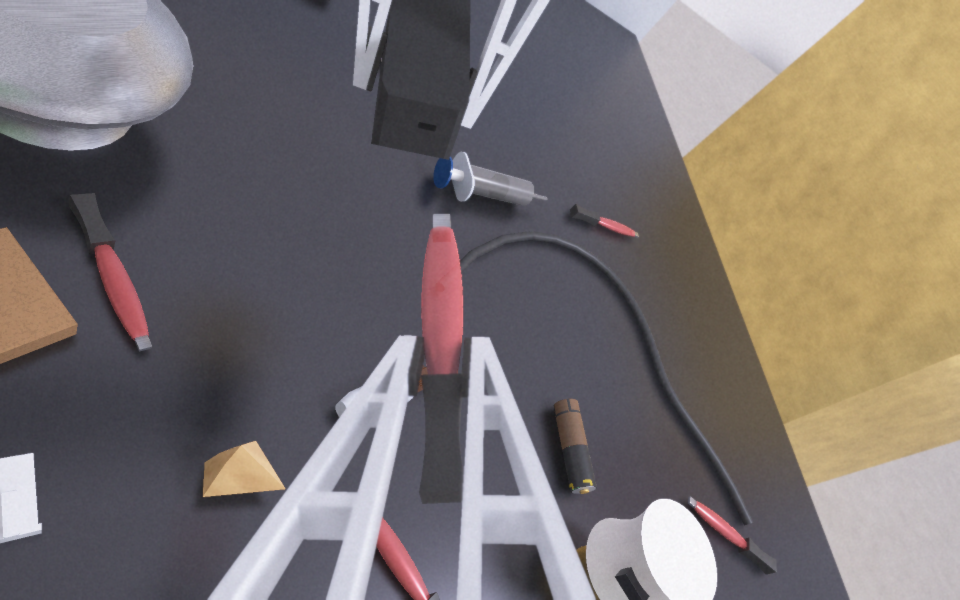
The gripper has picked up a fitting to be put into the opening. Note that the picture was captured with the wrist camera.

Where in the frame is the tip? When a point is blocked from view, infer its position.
(441, 216)

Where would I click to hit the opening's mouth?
(427, 126)

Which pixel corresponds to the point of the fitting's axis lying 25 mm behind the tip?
(442, 293)

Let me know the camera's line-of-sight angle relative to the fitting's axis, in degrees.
47

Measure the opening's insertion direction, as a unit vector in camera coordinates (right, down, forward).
[0.00, -0.87, 0.50]

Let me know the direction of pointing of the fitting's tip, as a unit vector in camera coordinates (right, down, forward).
[-0.04, -0.82, 0.56]

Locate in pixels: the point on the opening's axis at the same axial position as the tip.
(421, 208)

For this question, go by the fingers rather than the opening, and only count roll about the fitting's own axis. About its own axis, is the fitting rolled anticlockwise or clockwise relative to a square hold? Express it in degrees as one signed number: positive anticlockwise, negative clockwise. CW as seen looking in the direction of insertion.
0

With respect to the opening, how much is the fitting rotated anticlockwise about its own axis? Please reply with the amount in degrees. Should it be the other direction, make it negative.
16

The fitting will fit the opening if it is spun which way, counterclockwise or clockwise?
clockwise

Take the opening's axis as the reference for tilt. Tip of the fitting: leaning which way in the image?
Left

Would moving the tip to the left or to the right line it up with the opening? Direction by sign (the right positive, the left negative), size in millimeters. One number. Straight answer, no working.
-5.3

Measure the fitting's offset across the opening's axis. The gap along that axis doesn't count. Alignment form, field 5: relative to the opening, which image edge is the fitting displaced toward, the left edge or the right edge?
Right edge

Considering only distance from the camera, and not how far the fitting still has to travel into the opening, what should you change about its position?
Move it closer to the camera

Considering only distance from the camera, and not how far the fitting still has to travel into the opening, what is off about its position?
It is too far from the camera

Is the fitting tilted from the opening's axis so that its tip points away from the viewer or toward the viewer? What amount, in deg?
5 degrees away

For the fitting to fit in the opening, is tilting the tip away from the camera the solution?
No

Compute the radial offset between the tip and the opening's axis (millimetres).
5.9
